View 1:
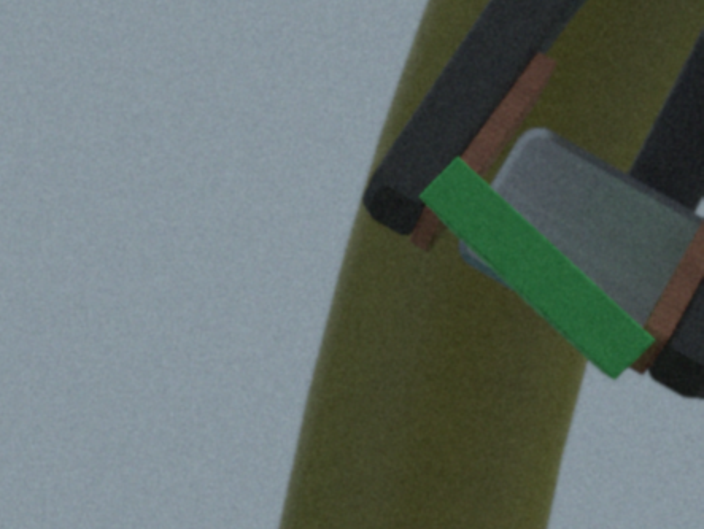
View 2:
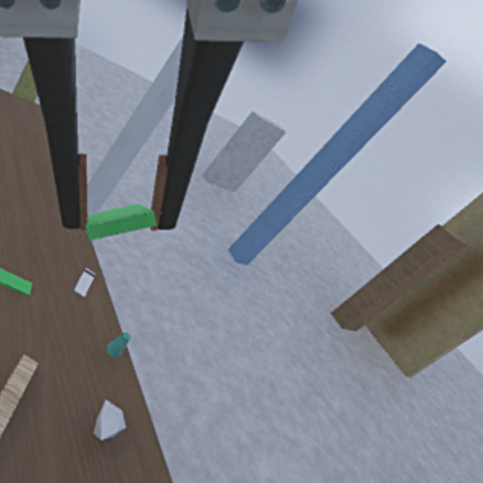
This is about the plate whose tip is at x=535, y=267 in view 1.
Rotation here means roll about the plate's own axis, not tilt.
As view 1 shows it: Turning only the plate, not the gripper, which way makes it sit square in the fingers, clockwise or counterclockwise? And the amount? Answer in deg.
counterclockwise, 14°
